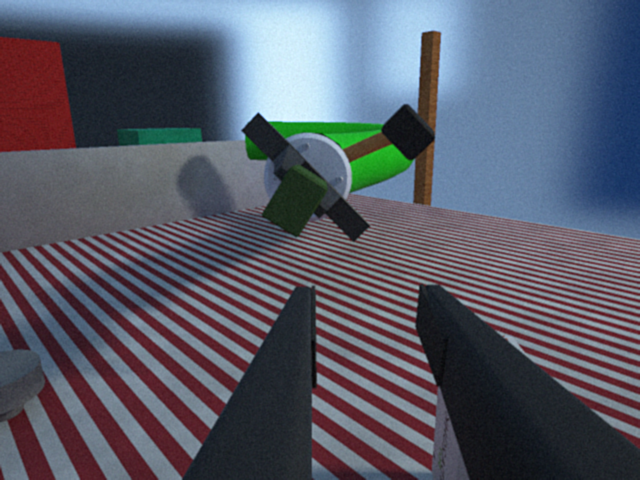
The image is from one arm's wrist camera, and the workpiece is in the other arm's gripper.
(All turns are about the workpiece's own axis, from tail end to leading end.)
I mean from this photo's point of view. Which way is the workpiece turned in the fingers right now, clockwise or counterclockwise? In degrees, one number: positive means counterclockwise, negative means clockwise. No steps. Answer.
+13
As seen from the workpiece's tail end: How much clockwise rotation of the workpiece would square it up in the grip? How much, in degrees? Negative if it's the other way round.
-13
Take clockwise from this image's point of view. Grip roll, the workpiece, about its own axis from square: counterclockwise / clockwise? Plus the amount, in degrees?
Counterclockwise, 13°
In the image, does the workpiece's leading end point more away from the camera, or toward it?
Toward
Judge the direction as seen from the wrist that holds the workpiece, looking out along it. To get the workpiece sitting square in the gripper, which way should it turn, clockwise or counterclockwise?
Counterclockwise
